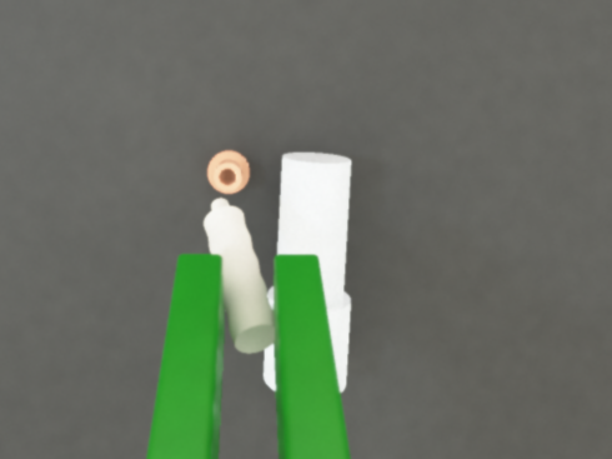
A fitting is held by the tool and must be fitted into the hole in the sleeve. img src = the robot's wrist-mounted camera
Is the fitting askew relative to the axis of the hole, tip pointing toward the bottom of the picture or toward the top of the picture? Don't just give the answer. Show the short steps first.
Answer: Tip at [219, 204]
30 mm back along its center line: [250, 314]
If it were straight, that would be at [211, 243]
The difference has a component of 81.5 px toward the bottom of the picture
At about 5.29 px/mm, that's 81.5 / 5.29 = 15.4 mm
Its back end leans asin(15.4 / 30) = 31° that way, so its tip points toward the top of the picture
So: up
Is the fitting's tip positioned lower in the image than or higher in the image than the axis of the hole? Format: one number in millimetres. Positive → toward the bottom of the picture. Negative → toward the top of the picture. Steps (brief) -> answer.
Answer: Tip at [219, 204], hole at [227, 177]
Gap along the axis ≈ 19.7 mm
Pushed straight in, it lands at [223, 186]
Its miss has a component of 9.8 px toward the bottom of the picture
Scale that way ≈ 3.77 px/mm
Offset = 9.8 / 3.77 = 2.6 mm
So: 2.6
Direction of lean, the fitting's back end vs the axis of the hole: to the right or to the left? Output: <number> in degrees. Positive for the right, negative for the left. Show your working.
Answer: Tip at [219, 204]
30 mm back along its center line: [250, 314]
If it were straight, that would be at [211, 243]
The difference has a component of 37.5 px to the right
At about 5.36 px/mm, that's 37.5 / 5.36 = 7.0 mm
Its back end leans asin(7.0 / 30) = 13° that way, so its tip points to the left
So: 13
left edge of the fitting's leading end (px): [211, 205]
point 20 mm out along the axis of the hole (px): [224, 193]
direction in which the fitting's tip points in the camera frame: [-0.23, -0.55, 0.80]
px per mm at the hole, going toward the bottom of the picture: 3.8
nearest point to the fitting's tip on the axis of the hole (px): [224, 193]
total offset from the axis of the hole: 2.9 mm
